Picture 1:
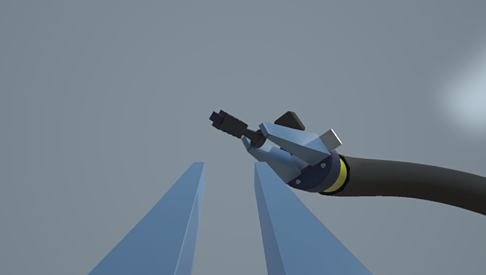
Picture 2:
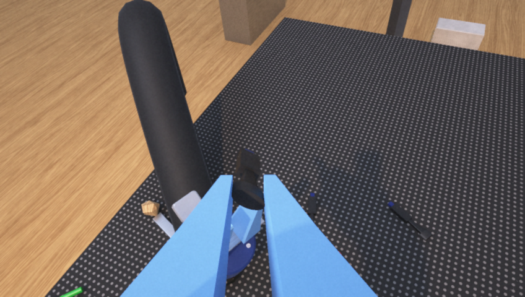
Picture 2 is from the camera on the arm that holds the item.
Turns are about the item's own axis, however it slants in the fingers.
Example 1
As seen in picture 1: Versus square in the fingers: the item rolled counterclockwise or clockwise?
counterclockwise
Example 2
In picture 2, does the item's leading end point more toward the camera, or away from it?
away
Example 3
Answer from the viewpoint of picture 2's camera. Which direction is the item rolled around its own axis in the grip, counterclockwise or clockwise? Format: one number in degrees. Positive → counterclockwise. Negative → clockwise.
-25
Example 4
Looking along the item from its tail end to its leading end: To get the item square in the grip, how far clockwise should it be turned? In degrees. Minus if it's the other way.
-25
